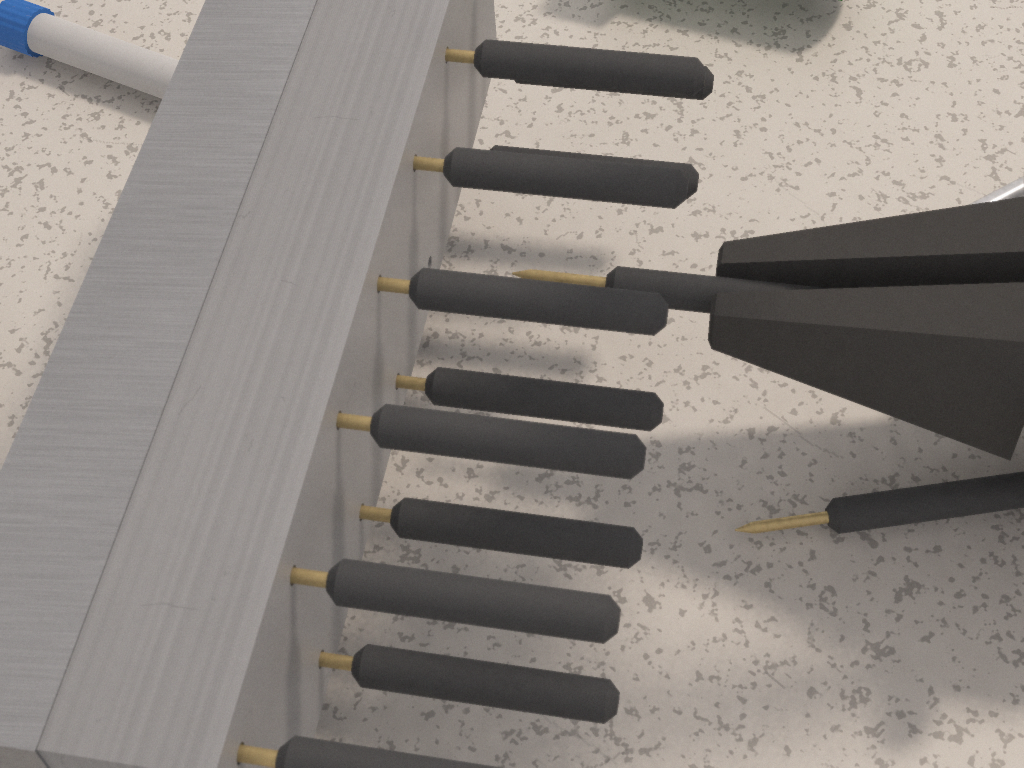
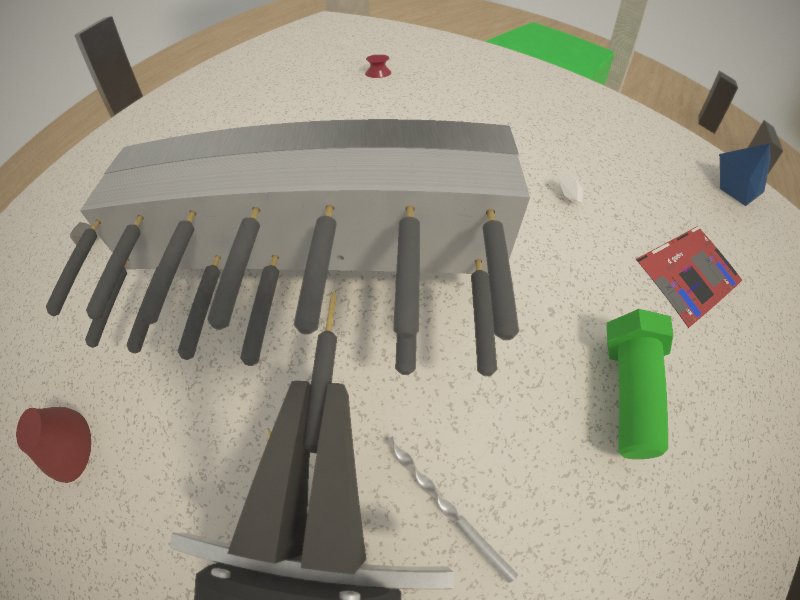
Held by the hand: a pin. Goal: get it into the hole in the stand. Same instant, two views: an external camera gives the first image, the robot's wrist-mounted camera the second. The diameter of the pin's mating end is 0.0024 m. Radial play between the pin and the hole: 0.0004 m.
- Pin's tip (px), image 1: [511, 273]
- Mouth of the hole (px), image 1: [429, 264]
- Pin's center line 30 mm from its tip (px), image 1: [667, 290]
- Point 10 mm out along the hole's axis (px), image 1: [480, 269]
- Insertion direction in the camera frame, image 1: [-0.98, -0.12, 0.15]
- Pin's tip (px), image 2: [334, 290]
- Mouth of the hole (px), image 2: [339, 257]
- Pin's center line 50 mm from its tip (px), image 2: [317, 418]
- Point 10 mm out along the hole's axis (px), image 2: [336, 277]
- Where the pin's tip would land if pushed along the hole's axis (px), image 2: [339, 257]
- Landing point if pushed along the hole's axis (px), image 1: [429, 264]
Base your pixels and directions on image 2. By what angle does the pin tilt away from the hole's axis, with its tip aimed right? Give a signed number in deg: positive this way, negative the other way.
0
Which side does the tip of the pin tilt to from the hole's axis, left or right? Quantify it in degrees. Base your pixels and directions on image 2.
0°
